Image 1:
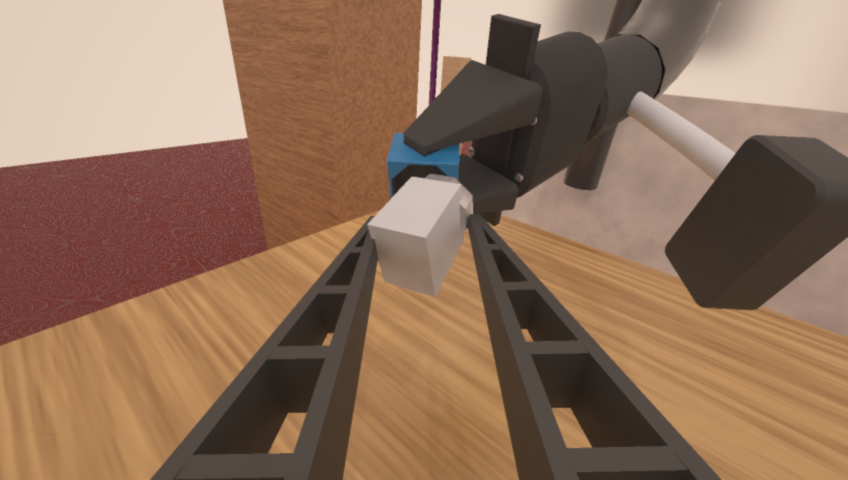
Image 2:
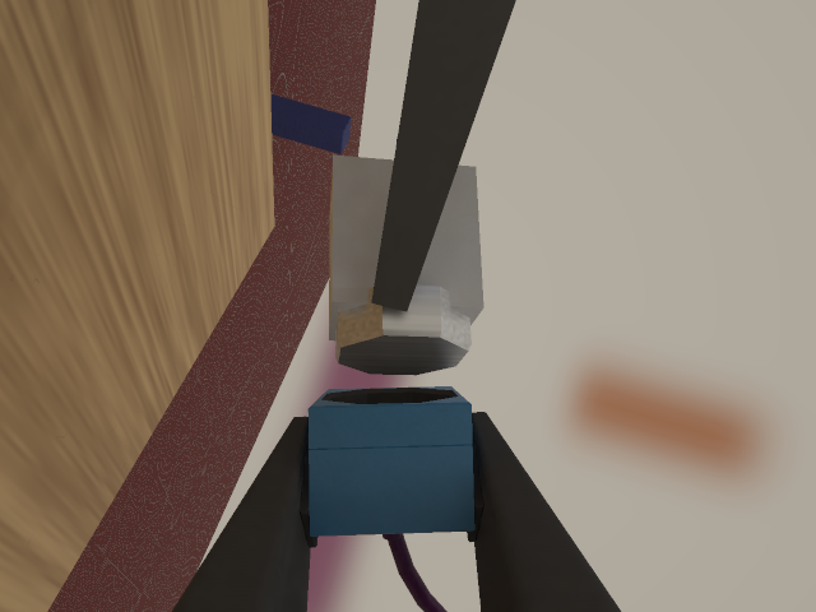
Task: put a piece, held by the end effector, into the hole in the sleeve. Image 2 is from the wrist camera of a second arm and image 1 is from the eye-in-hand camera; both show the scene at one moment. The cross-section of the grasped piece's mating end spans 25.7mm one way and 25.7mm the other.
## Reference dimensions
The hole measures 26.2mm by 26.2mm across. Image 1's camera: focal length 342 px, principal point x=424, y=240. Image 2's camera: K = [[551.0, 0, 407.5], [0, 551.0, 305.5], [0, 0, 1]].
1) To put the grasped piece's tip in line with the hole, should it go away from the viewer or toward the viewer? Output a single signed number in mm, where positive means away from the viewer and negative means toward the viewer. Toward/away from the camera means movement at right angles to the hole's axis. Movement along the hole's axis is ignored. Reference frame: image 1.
3.1
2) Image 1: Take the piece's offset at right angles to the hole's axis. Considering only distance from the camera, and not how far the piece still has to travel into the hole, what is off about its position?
It is too close to the camera
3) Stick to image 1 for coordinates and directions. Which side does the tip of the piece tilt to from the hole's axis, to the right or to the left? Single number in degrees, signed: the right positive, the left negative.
20.6
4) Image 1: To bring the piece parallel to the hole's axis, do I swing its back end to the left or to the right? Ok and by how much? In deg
20.6 deg right
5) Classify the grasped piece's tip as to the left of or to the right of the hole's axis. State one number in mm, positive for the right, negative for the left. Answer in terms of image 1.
10.3
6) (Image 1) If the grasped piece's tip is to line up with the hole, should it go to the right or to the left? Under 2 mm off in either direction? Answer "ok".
left
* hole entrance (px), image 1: x=422, y=191
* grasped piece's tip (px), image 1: x=445, y=200
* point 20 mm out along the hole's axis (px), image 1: x=418, y=221
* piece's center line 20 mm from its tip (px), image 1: x=425, y=229
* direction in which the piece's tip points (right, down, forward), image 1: [0.43, -0.64, 0.63]
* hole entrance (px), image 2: x=390, y=394
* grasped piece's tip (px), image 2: x=401, y=357
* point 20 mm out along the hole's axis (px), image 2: x=388, y=302
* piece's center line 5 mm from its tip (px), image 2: x=401, y=333
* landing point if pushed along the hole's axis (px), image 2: x=402, y=400
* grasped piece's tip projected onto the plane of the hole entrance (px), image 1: x=446, y=188
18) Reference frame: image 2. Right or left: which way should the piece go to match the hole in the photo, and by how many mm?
Left, 2.6 mm
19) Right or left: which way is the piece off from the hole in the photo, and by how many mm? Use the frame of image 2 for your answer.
Right, 2.6 mm
